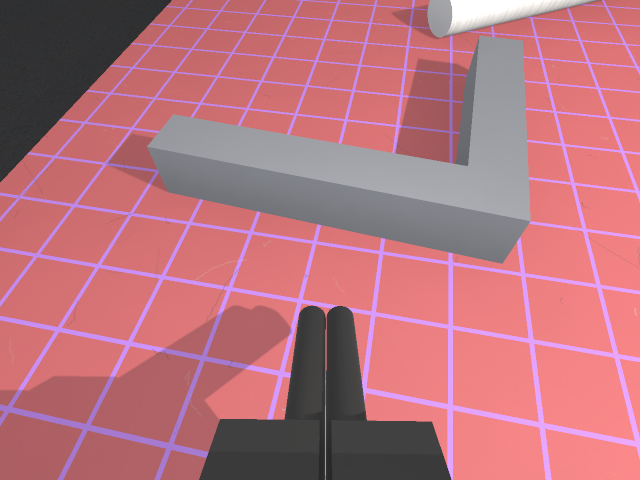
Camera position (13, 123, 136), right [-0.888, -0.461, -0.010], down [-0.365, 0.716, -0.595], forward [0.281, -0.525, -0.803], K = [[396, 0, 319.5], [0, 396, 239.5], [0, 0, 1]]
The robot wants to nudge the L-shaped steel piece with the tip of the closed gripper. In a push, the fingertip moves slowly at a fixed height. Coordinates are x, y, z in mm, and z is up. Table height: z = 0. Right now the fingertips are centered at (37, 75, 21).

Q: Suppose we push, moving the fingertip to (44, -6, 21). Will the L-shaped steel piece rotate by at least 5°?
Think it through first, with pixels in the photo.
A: The push goes from (326, 319) to (397, 157).
In the photo, it goes mostly up.
The center of mass is at (401, 155). Projected to the push's height, it's at (404, 142).
The push's line passes through the center of mass.
Pushing up, through the center of mass, slides it with almost no turn.
Answer: No.

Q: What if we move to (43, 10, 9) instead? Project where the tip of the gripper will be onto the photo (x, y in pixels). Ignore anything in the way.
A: (381, 202)

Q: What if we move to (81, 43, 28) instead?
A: (261, 191)

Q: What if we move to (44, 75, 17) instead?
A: (308, 316)
